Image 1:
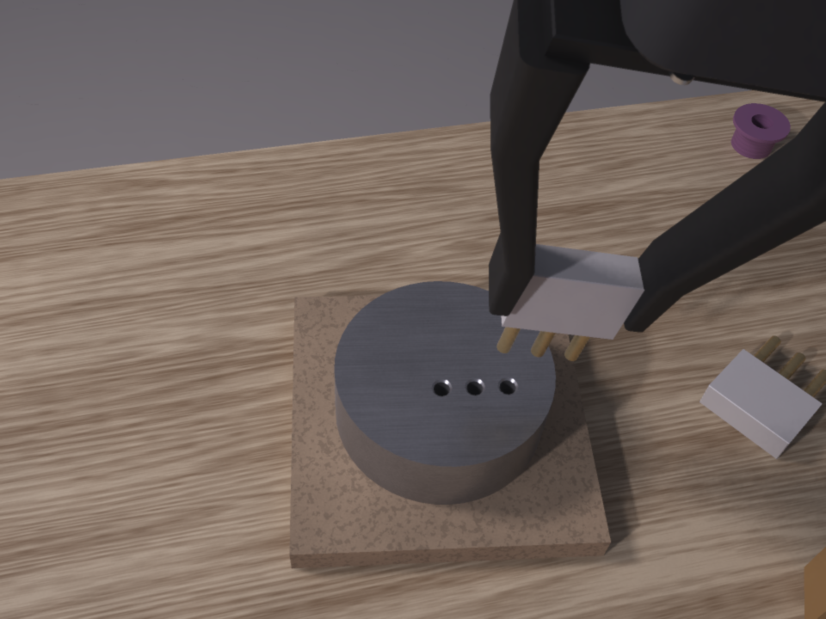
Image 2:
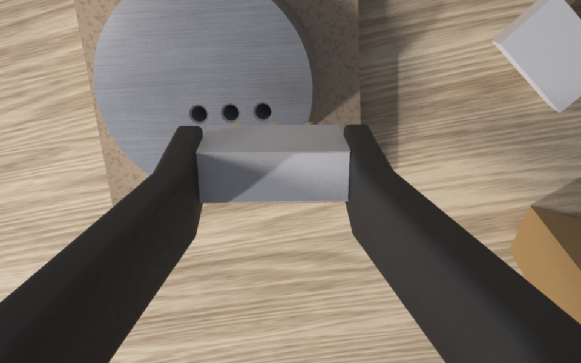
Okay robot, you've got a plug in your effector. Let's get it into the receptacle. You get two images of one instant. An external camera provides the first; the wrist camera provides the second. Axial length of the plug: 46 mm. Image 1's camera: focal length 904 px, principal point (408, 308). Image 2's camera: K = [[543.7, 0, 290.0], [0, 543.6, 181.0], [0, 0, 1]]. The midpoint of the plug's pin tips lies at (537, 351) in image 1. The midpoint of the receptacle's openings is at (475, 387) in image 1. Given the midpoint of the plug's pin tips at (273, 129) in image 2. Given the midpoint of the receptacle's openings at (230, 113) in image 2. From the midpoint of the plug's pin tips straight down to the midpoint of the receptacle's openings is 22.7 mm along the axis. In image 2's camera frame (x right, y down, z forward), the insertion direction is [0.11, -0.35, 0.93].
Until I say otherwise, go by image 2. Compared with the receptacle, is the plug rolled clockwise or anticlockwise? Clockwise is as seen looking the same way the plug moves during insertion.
Clockwise
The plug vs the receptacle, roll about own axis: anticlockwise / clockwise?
Clockwise
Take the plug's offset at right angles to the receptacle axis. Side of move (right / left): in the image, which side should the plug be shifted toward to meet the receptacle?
Left
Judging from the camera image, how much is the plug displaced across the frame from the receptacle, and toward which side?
19.0 mm toward the right
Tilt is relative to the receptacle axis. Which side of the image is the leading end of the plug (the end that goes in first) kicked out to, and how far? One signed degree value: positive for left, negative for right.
8°
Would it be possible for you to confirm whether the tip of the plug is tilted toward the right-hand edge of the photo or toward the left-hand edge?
It is tilted toward the left-hand edge.
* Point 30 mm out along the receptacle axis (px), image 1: (484, 338)
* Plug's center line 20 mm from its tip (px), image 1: (555, 317)
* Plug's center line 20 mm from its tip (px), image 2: (273, 146)
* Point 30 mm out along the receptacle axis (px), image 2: (210, 135)
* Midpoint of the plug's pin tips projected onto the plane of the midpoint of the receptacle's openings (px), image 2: (282, 113)
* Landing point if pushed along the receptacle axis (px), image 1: (527, 387)
